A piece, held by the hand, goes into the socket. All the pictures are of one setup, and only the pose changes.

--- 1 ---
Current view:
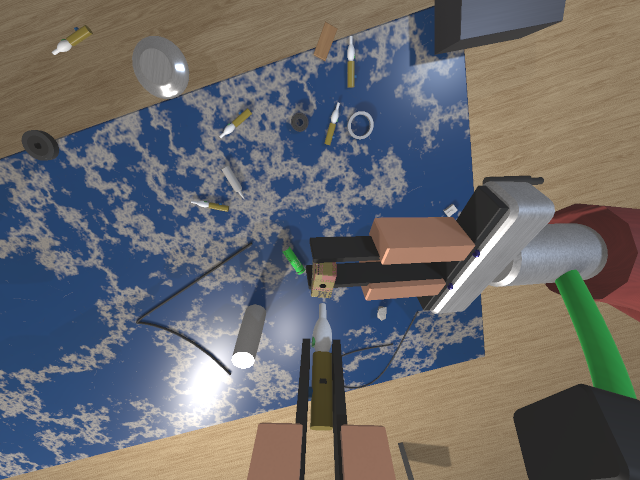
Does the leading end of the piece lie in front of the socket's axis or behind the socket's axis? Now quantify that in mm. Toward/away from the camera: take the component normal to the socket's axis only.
0.0 mm

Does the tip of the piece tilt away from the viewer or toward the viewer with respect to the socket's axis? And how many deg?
0.0°
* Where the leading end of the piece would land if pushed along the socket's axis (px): [322, 286]
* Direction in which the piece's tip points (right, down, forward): [0.02, -0.70, 0.72]

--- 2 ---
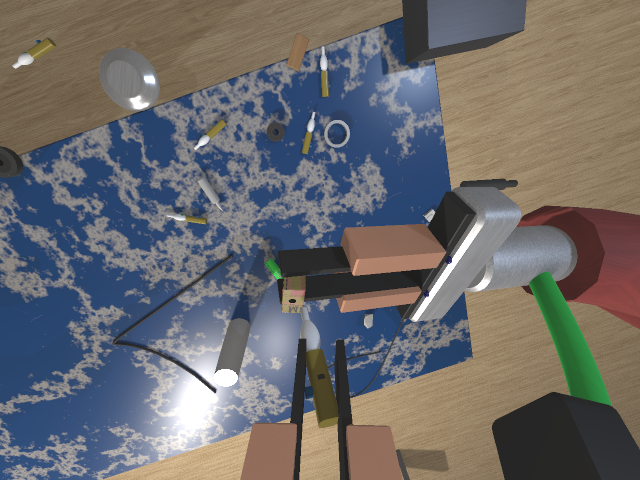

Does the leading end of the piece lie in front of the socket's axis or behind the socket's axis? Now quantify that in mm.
1.9 mm behind

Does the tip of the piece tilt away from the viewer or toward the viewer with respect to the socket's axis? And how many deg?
6.4° away
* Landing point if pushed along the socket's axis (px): [303, 303]
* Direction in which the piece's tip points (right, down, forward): [-0.23, -0.58, 0.78]

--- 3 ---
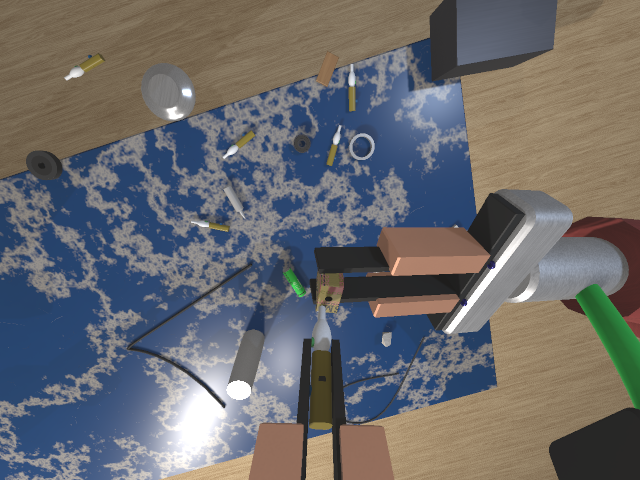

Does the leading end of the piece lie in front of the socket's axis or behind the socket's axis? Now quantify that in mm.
7.1 mm behind

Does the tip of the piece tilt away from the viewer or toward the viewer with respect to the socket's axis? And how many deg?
0.0°
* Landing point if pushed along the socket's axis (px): [321, 307]
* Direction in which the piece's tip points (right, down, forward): [0.01, -0.62, 0.78]

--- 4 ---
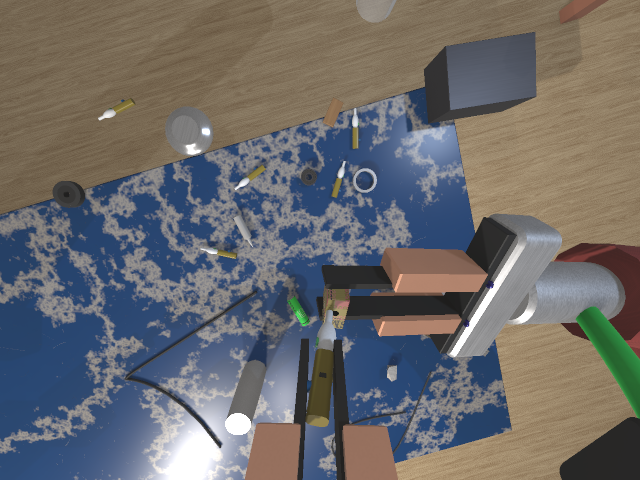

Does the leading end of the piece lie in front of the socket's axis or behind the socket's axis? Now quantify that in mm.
1.3 mm in front

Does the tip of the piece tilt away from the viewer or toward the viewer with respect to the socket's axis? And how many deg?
0.3° away
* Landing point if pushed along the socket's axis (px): [329, 311]
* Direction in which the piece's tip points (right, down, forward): [0.12, -0.51, 0.85]

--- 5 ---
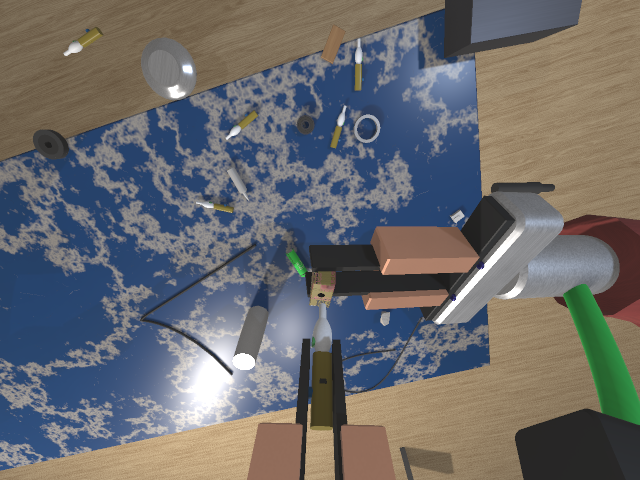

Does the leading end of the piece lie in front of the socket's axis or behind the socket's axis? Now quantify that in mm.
1.5 mm in front

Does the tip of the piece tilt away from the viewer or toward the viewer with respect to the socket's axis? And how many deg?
0.0°
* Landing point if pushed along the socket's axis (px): [323, 293]
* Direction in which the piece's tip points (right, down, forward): [0.02, -0.70, 0.72]

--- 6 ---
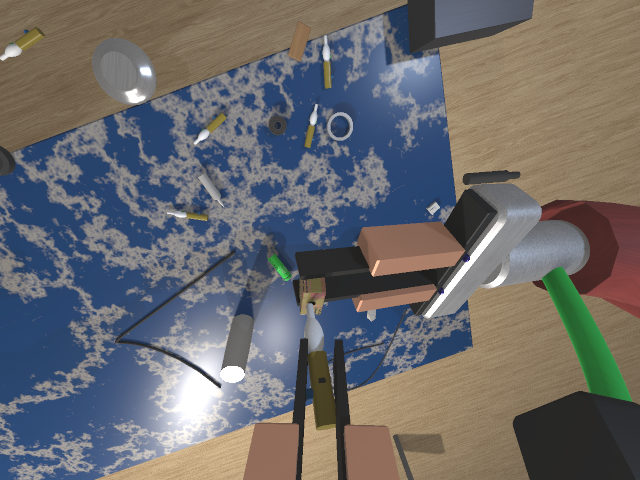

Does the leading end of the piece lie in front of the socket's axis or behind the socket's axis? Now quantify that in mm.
0.2 mm in front

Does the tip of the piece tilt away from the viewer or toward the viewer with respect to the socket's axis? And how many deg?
0.1° toward
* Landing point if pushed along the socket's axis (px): [309, 303]
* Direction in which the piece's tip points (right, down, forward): [-0.16, -0.69, 0.70]

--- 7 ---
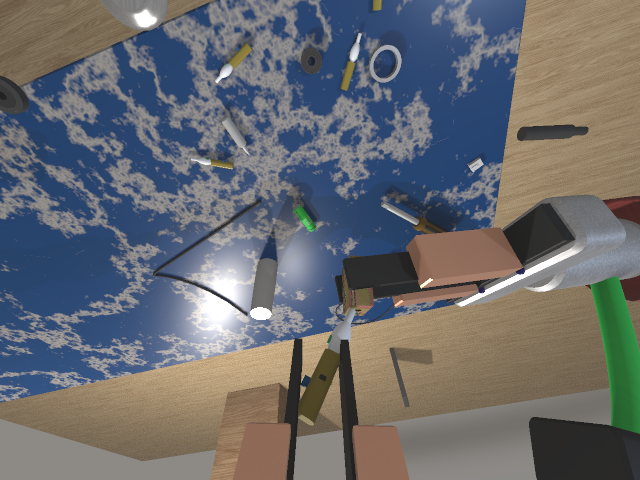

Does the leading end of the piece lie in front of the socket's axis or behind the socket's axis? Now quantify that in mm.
5.2 mm in front

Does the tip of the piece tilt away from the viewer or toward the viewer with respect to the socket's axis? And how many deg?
22.5° away
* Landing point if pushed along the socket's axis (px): [352, 308]
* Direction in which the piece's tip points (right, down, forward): [0.43, -0.59, 0.68]

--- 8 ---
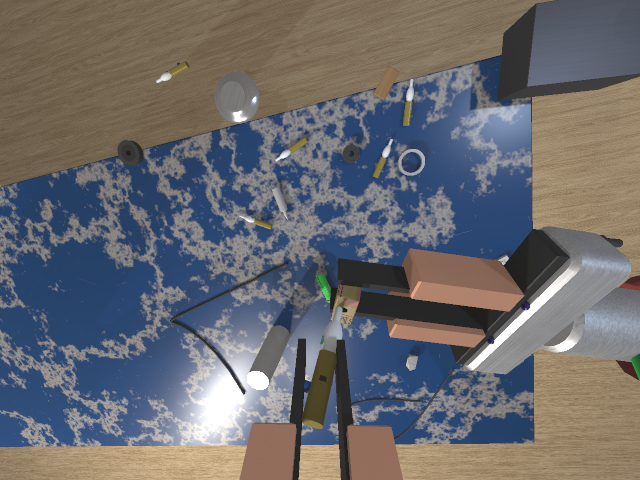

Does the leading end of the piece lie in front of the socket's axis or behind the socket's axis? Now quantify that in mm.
0.6 mm in front

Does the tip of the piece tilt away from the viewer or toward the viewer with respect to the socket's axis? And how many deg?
2.2° toward
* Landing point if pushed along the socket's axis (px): [339, 308]
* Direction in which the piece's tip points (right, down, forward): [0.25, -0.61, 0.75]
